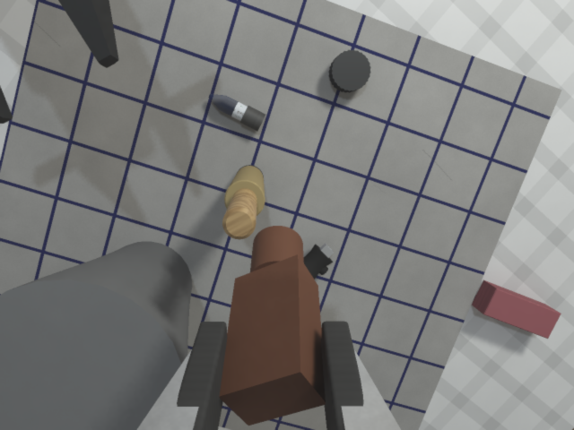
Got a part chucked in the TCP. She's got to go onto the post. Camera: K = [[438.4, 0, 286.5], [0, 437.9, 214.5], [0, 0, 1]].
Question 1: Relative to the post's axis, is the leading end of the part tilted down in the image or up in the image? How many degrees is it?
Up, 25°
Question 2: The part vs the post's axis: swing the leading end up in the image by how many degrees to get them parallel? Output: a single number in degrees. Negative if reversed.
-25
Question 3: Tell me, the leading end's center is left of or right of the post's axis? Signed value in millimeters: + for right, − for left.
13
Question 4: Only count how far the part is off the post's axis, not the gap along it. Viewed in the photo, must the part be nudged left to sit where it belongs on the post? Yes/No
Yes
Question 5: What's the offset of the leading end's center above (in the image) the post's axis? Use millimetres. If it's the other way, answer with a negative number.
-5
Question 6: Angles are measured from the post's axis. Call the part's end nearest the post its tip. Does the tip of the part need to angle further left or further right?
Further left
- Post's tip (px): (239, 224)
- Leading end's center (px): (278, 244)
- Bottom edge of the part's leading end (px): (278, 263)
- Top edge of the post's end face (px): (238, 211)
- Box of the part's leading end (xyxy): [253, 225, 303, 263]
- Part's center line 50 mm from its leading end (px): (273, 379)
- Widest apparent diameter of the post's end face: 26 px
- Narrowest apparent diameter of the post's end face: 25 px
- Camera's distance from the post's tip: 15.5 cm
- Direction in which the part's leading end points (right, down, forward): [0.01, -0.58, 0.81]
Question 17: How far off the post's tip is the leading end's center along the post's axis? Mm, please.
Can't tell exactly when looking along the axis: roughly 3 to 20 mm. A side view would help.
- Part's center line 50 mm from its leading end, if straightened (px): (287, 302)
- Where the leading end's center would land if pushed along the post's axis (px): (276, 237)
